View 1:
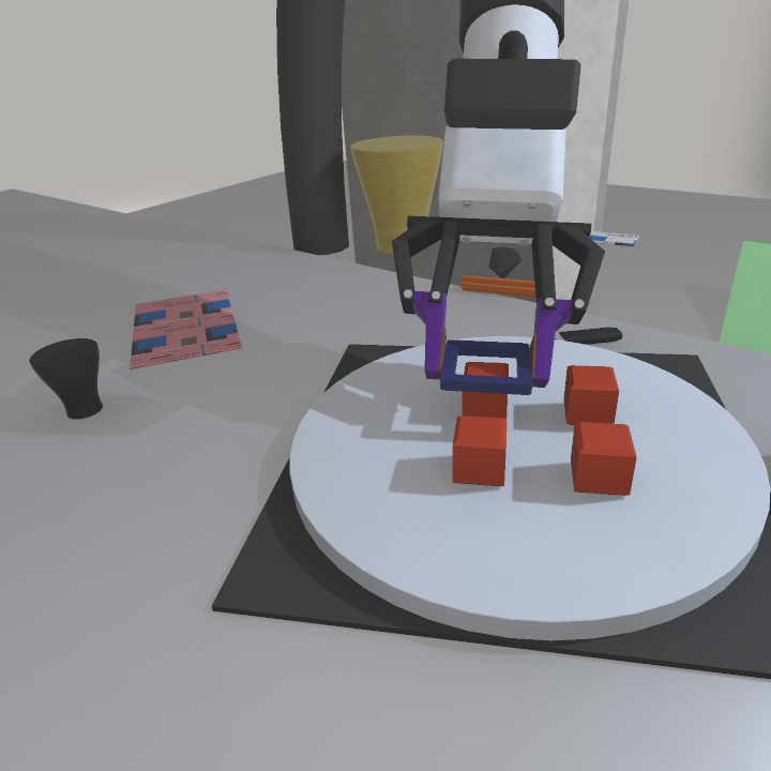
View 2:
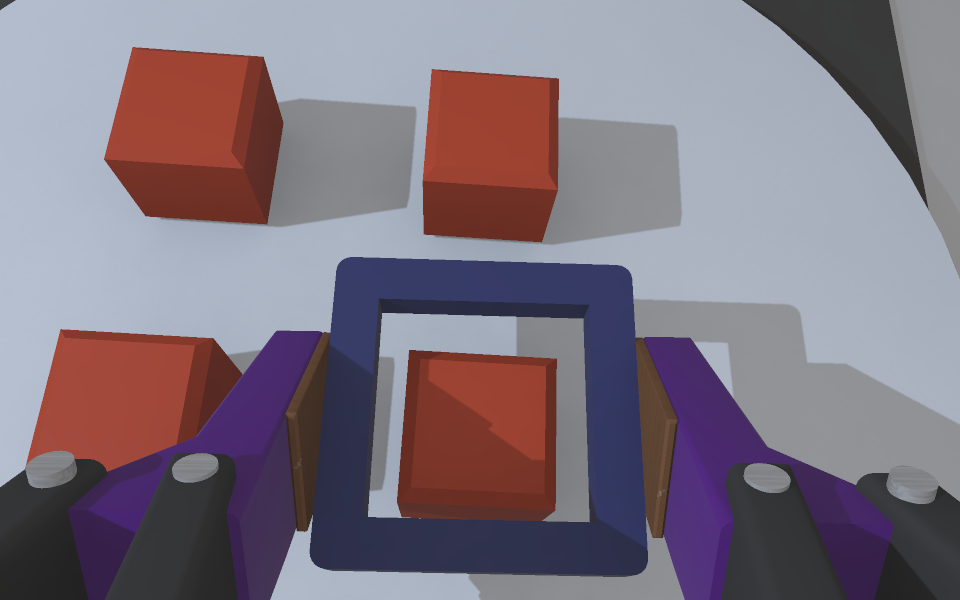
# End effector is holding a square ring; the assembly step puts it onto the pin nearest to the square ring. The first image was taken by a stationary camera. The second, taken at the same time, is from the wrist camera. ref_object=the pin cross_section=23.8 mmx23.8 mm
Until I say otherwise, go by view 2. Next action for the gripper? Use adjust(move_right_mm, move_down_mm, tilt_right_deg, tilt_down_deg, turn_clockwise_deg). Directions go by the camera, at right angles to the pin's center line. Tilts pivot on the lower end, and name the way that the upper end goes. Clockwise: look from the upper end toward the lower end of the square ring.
adjust(0.0, 1.3, 2, 0, 1)
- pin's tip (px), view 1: (486, 371)
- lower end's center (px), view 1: (486, 370)
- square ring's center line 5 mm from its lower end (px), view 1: (486, 362)
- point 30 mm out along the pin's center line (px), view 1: (487, 319)
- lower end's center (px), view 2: (481, 414)
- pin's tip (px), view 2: (480, 424)
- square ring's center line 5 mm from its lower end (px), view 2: (482, 406)
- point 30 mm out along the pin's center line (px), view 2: (496, 369)
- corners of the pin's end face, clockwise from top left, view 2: (420, 358), (546, 366), (544, 494), (410, 487)
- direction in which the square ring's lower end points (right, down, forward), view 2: [-0.03, 0.37, 0.93]
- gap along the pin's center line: 0.8 mm
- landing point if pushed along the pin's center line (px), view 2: (480, 416)
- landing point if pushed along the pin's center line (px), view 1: (486, 372)
